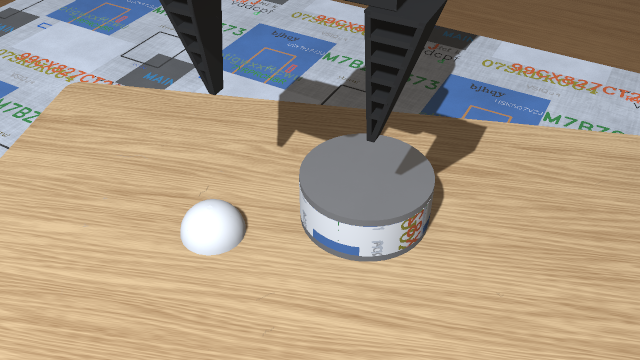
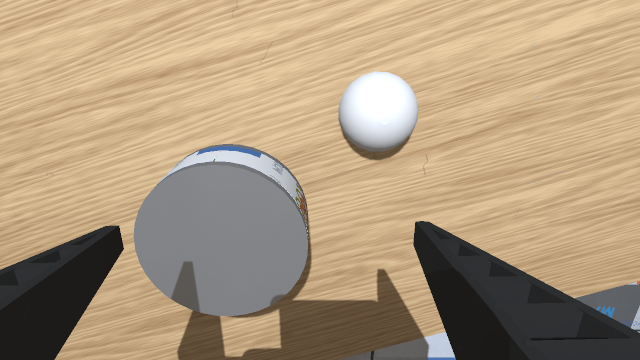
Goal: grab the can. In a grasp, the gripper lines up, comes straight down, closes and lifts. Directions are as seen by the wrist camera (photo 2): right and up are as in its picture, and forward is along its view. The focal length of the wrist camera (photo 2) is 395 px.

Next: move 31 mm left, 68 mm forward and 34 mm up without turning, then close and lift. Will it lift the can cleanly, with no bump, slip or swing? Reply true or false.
false

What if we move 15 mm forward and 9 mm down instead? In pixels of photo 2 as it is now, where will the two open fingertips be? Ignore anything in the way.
(142, 256) and (404, 252)

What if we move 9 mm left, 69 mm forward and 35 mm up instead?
(173, 146) and (362, 144)
